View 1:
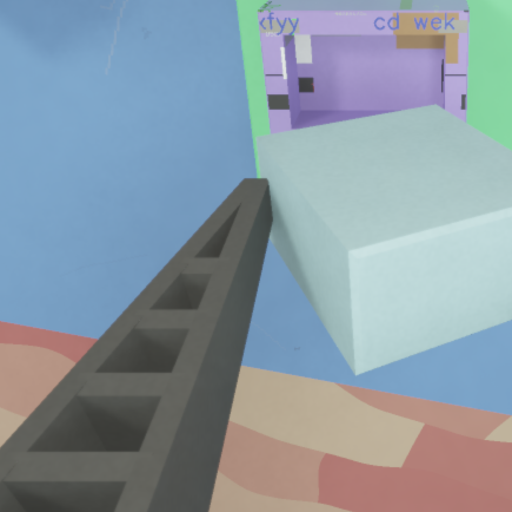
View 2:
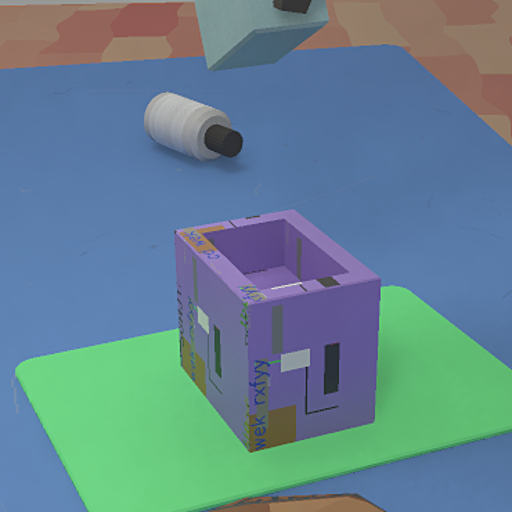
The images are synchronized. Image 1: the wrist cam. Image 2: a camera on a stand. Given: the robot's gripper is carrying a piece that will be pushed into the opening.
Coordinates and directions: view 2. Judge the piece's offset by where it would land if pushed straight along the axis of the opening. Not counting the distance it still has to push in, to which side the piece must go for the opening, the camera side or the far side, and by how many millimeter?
To the camera side, 1.3 mm.
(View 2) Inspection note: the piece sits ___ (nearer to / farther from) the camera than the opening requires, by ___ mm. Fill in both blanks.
Farther from, 1.3 mm
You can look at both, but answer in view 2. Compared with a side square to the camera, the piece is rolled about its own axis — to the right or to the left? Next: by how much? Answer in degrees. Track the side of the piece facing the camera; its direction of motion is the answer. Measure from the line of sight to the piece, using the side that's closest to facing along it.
Right, 23°
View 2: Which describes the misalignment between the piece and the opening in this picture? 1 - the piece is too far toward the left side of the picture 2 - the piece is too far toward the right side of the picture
1
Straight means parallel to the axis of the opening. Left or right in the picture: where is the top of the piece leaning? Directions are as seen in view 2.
Left
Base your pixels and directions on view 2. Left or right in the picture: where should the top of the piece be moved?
Right
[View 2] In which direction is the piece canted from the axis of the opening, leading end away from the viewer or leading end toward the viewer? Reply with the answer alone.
Toward
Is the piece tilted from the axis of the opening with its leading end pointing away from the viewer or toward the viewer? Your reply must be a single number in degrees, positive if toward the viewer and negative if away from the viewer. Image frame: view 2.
26
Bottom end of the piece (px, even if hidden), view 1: (352, 166)
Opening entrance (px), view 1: (366, 83)
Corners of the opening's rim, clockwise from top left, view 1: (282, 34), (445, 34), (444, 129), (291, 129)
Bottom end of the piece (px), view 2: (266, 49)
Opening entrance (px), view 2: (272, 252)
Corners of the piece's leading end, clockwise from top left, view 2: (212, 71), (256, 33), (325, 25), (274, 63)
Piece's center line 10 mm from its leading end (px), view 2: (258, 6)
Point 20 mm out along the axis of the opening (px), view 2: (272, 176)
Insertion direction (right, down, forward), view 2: [0.03, 0.86, 0.52]
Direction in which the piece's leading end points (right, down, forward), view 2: [0.20, 0.98, 0.08]
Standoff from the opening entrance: 5.01 cm
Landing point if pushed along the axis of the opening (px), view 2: (267, 250)
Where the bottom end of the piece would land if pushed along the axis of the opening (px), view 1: (372, 81)
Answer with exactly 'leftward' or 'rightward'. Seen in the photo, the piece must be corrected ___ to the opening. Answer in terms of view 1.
leftward
